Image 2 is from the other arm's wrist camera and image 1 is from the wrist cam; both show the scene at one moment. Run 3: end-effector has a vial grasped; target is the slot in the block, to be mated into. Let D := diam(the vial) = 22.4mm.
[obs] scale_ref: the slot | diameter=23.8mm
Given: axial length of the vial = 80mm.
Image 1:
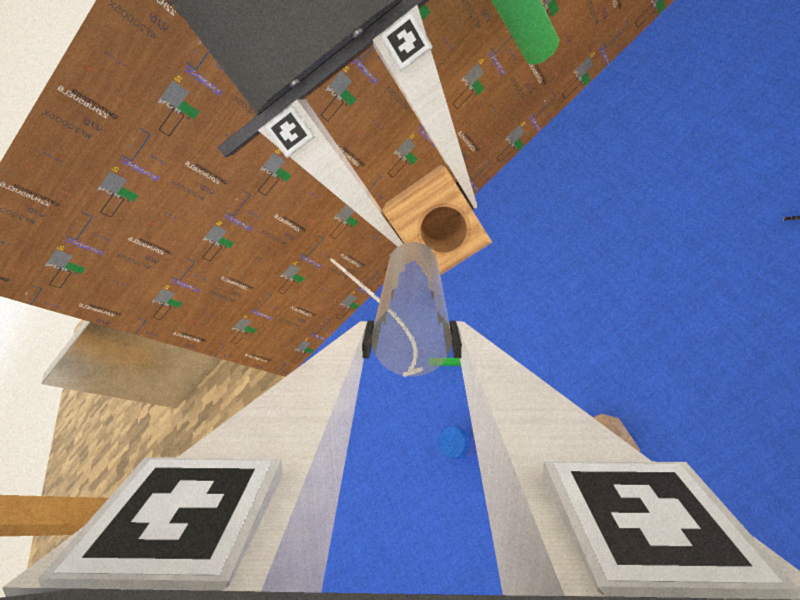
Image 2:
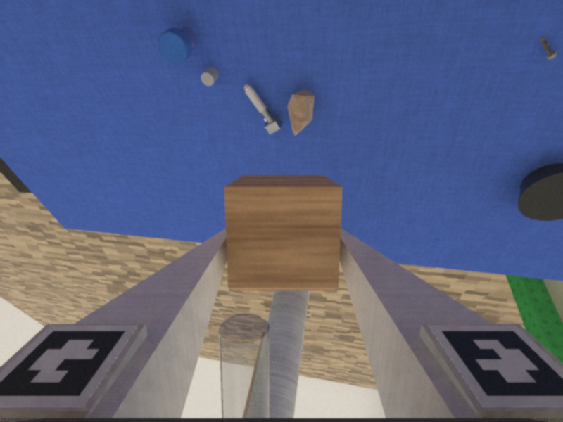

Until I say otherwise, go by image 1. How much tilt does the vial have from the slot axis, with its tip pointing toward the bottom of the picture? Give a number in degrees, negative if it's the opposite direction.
-1
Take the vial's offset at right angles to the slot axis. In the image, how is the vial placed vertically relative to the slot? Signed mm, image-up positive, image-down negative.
-11.1 mm
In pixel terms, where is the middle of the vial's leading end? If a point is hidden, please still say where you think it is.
(413, 265)
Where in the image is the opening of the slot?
(443, 230)
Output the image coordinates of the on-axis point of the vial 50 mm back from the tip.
(412, 303)
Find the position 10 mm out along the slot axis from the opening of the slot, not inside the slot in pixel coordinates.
(445, 234)
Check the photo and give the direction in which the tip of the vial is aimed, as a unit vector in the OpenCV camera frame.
[0.03, -0.32, 0.95]
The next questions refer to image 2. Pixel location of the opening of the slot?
(287, 265)
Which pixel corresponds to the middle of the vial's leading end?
(244, 325)
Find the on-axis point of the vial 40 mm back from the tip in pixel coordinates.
(245, 402)
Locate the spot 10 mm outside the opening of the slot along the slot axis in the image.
(287, 287)
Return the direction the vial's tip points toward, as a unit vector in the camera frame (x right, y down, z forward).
[0.01, -0.98, -0.19]
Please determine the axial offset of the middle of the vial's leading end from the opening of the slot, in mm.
28.6 mm
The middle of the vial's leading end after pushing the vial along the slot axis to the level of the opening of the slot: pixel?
(242, 265)
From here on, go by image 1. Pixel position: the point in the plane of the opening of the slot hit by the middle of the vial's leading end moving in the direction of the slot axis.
(413, 251)
